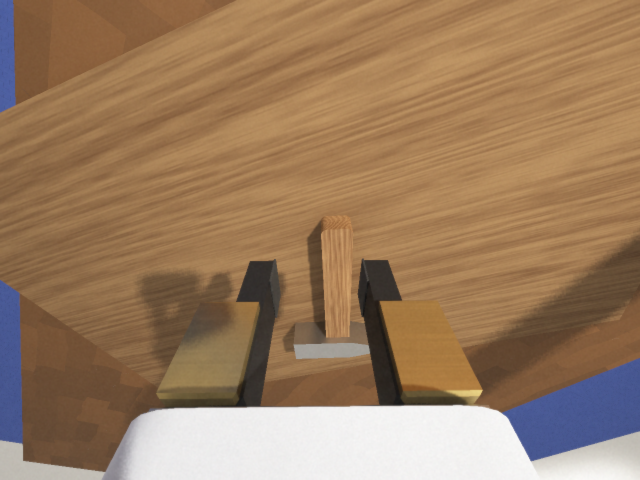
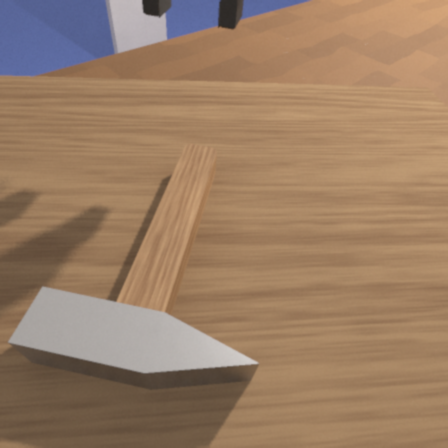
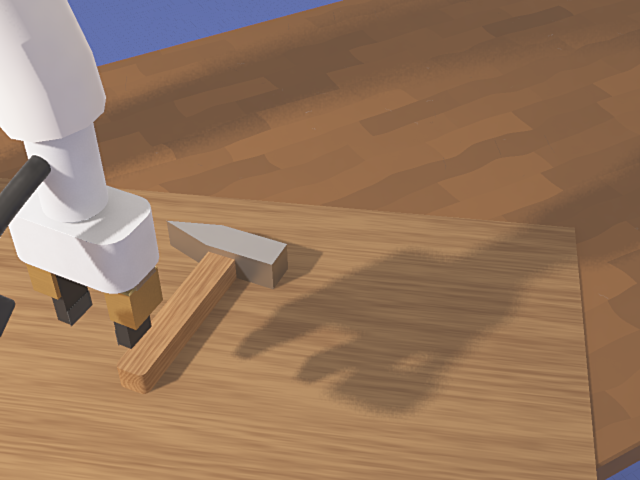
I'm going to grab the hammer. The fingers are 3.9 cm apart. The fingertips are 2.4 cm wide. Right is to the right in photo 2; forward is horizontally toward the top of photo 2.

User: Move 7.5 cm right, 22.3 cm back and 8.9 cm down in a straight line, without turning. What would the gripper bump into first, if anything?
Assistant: The hammer
